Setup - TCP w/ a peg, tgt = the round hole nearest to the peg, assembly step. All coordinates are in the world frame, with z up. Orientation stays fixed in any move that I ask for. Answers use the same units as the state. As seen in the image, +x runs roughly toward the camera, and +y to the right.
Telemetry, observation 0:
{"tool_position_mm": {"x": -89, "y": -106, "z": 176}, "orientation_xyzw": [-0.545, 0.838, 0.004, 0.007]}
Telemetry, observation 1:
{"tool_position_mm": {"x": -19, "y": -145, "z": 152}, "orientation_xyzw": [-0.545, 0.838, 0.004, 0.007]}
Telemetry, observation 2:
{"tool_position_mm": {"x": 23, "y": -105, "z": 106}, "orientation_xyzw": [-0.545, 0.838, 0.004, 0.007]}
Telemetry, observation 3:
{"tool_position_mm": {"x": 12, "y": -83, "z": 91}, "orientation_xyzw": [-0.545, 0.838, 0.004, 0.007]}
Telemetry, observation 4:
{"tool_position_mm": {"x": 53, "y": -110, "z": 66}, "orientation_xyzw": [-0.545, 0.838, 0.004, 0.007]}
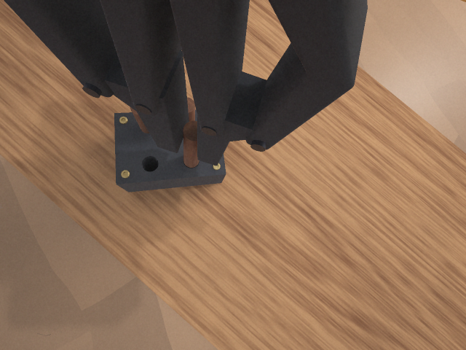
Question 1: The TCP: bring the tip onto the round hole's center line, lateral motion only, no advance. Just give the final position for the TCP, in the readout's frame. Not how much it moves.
{"x": 53, "y": -110, "z": 66}
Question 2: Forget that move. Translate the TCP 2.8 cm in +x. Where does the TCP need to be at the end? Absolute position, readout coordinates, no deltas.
{"x": 81, "y": -110, "z": 66}
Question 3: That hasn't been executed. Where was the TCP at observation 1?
{"x": -19, "y": -145, "z": 152}
